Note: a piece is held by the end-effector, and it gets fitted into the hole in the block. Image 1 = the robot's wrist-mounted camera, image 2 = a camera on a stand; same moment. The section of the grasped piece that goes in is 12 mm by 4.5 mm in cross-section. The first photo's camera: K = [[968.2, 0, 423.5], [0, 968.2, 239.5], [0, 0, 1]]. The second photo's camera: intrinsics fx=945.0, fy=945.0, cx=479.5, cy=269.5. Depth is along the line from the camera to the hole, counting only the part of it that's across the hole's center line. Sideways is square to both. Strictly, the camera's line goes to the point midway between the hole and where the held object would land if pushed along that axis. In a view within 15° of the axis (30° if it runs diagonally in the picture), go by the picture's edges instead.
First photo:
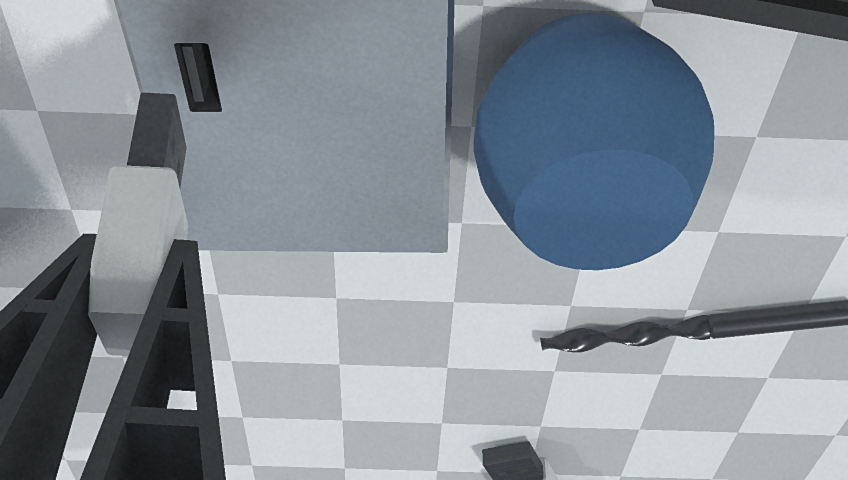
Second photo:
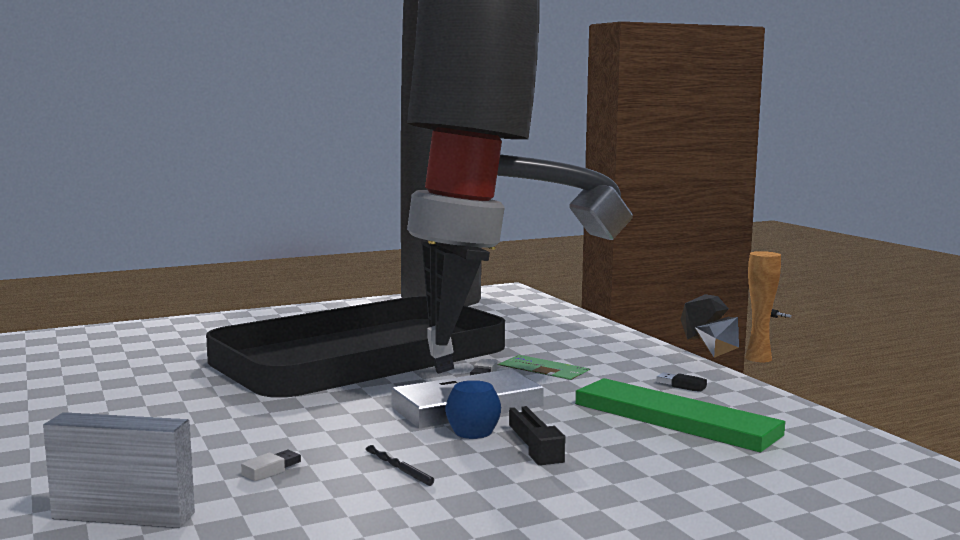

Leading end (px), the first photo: [164, 120]
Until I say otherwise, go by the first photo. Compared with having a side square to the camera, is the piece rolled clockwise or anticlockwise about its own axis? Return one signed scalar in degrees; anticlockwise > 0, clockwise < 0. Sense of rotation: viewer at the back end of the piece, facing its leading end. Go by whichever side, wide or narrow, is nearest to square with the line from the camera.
13.6
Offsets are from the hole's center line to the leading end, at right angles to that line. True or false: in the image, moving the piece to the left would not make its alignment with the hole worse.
False
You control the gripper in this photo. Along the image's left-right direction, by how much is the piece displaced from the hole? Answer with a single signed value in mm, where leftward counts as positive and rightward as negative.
+2.9 mm
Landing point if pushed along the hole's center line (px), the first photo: [175, 82]
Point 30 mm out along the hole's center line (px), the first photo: [156, 241]
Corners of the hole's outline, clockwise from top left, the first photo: [173, 42], [208, 43], [222, 112], [189, 111]
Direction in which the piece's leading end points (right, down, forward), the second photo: [0.16, 0.94, 0.29]
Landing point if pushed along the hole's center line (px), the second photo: [445, 381]
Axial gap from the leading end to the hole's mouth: 7.9 mm
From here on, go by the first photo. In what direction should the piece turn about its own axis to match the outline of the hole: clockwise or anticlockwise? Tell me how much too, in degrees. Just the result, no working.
5.1° anticlockwise
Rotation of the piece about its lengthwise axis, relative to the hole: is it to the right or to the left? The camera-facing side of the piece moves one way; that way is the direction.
Right
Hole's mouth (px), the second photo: [448, 382]
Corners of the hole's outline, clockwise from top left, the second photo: [438, 383], [455, 380], [458, 382], [441, 385]
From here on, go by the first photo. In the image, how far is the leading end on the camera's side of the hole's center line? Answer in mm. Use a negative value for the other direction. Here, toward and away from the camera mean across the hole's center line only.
-1.9
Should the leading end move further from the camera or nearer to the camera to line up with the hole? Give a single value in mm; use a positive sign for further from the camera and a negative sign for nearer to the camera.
-1.9
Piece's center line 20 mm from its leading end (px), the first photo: [142, 249]
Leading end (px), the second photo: [445, 370]
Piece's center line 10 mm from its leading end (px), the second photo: [442, 356]
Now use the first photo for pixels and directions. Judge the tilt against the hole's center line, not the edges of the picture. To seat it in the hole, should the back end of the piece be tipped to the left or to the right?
left
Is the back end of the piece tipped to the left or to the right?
right
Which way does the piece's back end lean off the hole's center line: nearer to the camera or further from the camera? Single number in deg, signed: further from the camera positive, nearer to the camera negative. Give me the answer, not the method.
9.9
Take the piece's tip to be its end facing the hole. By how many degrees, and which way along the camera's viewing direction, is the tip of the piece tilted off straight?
9.9° toward the camera
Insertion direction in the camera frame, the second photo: [0.00, 0.98, 0.20]
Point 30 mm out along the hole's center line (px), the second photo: [448, 339]
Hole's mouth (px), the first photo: [198, 78]
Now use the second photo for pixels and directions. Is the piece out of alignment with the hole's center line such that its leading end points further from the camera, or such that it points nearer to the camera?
Further
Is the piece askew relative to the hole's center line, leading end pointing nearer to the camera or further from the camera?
Further
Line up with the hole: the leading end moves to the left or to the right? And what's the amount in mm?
2.1 mm right
